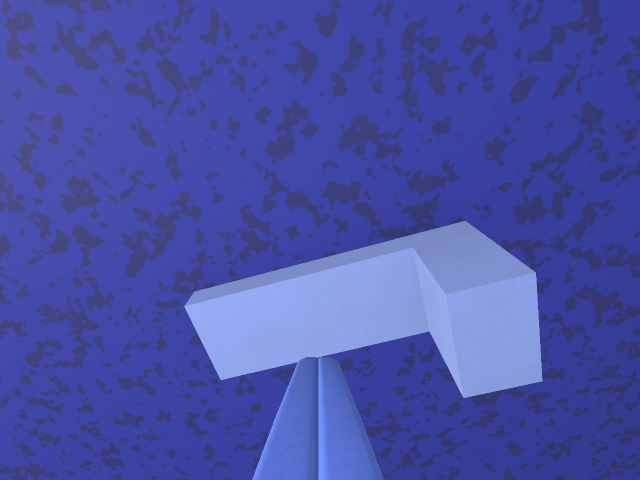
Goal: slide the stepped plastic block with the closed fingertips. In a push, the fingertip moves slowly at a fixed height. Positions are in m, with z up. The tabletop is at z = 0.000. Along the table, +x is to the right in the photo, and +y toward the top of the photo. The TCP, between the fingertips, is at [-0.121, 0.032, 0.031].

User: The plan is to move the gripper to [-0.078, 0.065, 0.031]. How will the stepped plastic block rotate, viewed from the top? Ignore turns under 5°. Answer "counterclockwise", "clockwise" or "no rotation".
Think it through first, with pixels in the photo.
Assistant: The push goes from [318, 366] to [508, 248].
In the photo, it goes mostly right.
The center of mass is at [382, 305]. Projected to the push's height, it's at [396, 348].
The push's line passes above the center of mass.
Pushing right, above the center of mass, turns it clockwise.
Answer: clockwise

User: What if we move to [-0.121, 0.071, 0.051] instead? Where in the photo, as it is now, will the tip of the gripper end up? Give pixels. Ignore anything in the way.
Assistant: [317, 259]

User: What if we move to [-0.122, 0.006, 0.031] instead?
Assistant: [311, 440]

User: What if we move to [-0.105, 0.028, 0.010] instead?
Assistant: [368, 328]
